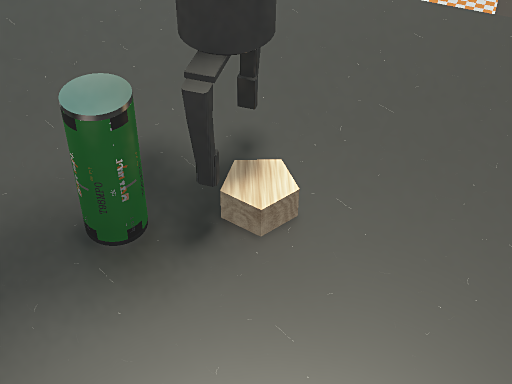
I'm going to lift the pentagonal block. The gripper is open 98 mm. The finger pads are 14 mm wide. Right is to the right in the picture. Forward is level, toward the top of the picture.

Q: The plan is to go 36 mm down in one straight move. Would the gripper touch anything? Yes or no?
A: No
